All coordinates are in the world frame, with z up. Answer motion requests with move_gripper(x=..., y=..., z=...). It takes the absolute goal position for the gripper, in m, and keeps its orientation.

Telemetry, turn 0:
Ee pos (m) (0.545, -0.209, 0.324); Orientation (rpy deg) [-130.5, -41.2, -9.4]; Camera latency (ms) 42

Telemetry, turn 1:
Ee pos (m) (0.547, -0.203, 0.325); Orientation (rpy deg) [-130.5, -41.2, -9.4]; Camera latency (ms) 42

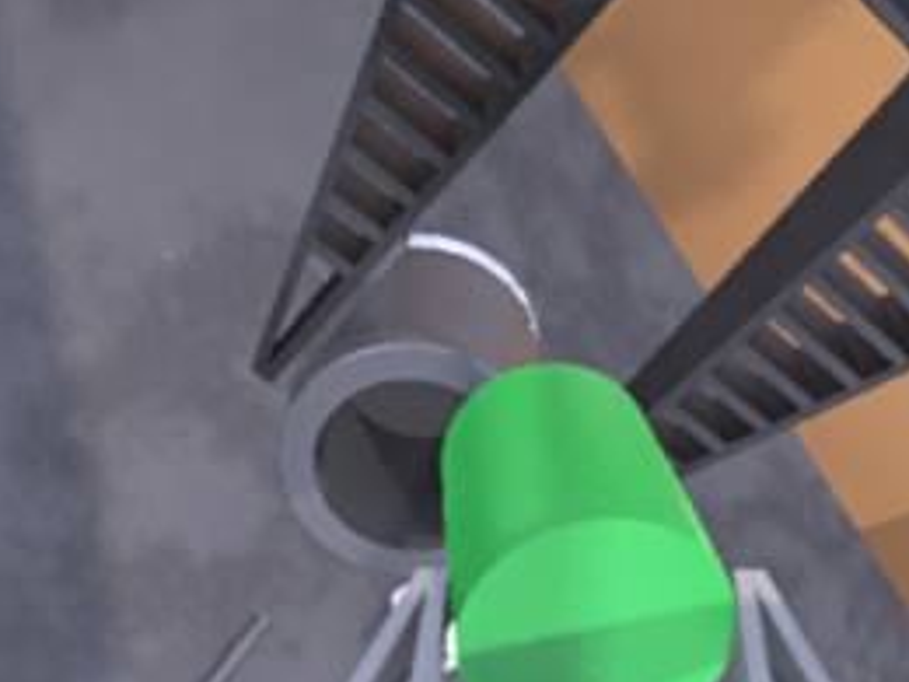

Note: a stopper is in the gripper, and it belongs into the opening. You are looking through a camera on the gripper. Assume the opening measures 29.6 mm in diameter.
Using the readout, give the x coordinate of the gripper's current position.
0.547

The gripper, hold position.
move_gripper(x=0.547, y=-0.203, z=0.325)
